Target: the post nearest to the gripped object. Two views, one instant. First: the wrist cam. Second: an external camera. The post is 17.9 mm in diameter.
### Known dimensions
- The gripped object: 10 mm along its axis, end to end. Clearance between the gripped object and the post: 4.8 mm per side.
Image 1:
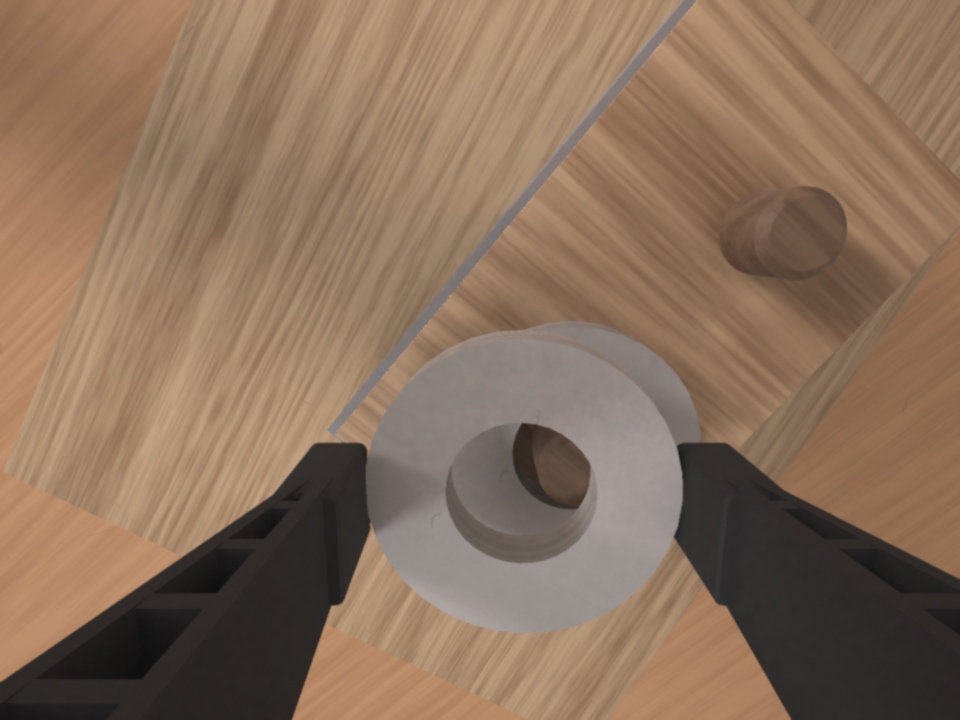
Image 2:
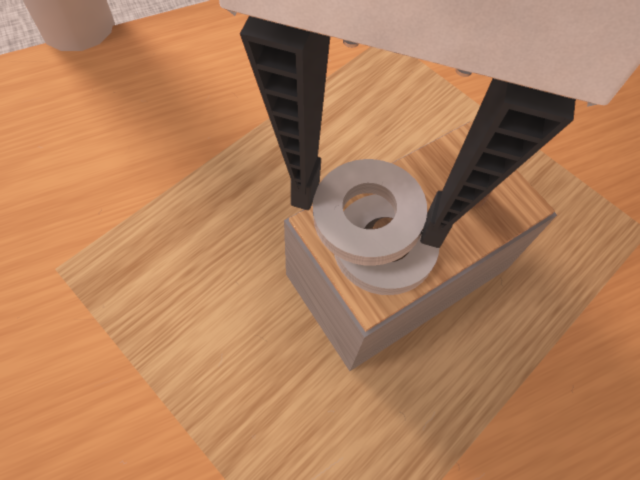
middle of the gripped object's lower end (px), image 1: (520, 472)
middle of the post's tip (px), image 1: (581, 471)
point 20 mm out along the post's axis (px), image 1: (601, 518)
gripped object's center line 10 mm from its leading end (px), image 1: (520, 494)
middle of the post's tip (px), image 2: (390, 230)
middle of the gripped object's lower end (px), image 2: (368, 215)
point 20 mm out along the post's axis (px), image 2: (396, 211)
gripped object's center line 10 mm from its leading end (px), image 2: (369, 205)
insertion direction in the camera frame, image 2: [-0.04, 0.44, 0.90]
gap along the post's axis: 5.1 mm
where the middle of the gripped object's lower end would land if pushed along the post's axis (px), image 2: (367, 220)
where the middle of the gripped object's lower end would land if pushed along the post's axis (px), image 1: (518, 462)

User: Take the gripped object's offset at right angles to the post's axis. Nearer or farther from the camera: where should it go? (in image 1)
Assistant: farther

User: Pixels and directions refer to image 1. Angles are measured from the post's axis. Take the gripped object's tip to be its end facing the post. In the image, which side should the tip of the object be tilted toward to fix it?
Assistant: Left

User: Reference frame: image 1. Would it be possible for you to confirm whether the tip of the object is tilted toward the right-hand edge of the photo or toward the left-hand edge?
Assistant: It is tilted toward the right-hand edge.

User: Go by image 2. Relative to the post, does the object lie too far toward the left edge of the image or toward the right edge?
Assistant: It lies too far toward the left edge.

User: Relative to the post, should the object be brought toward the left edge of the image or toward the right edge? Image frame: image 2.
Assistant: It should be brought toward the right edge.
